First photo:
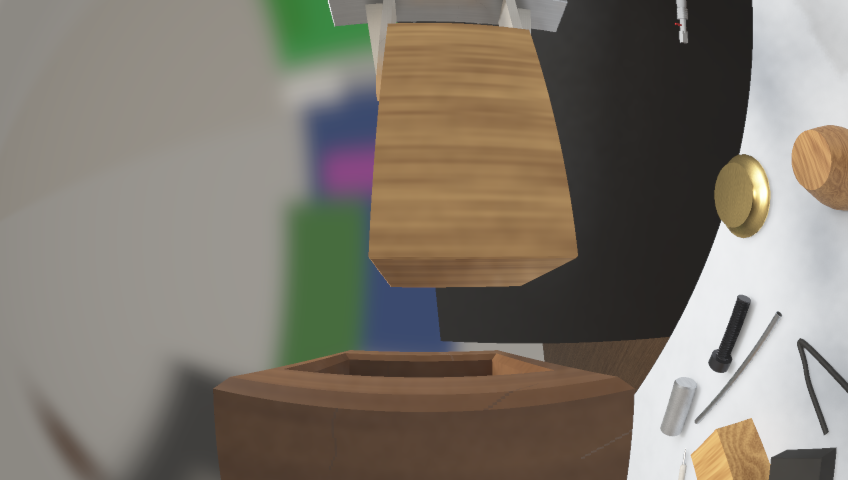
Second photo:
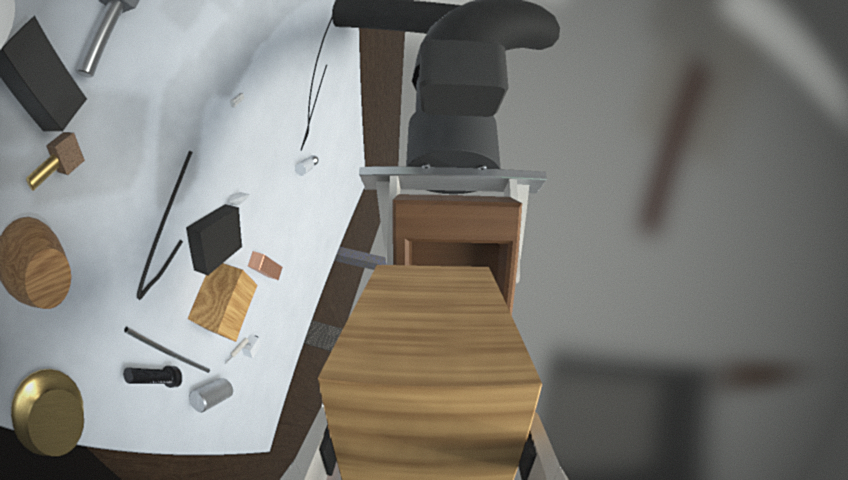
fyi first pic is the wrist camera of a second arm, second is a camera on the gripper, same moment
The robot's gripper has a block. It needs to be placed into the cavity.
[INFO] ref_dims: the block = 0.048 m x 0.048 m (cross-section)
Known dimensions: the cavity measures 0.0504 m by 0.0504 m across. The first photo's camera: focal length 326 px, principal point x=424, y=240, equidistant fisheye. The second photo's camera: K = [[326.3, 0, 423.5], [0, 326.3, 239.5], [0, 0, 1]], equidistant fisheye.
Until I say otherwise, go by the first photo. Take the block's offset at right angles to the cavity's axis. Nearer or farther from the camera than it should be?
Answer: farther

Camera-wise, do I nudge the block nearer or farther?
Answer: nearer
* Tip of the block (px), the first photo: x=465, y=276
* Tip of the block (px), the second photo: x=431, y=315

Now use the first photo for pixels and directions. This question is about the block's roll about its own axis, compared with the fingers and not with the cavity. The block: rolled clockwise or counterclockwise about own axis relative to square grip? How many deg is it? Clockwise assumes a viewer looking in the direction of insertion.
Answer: 0 deg
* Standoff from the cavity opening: 24.4 mm
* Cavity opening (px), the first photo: x=419, y=363
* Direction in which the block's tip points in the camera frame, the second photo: [0.03, -0.24, 0.97]

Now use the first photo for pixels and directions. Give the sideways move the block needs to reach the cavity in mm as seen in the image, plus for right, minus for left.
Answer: -12.9 mm

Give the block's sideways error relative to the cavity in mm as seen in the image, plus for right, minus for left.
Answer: +12.9 mm
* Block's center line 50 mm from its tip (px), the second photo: x=429, y=386
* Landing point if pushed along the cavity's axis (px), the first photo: x=466, y=361
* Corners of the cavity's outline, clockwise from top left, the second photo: x=408, y=242, x=509, y=244, x=500, y=332, x=409, y=331
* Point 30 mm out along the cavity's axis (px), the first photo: x=419, y=255
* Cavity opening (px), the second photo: x=457, y=290
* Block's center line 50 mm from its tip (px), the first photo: x=458, y=130
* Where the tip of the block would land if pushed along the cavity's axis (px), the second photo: x=432, y=294
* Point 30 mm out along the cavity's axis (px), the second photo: x=461, y=316

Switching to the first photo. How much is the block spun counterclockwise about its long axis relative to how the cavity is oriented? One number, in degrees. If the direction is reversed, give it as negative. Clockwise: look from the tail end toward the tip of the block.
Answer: 0

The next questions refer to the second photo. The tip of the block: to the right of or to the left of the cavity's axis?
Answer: Left

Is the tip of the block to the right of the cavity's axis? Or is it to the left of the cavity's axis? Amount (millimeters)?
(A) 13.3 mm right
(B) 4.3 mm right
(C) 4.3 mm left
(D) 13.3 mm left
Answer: D
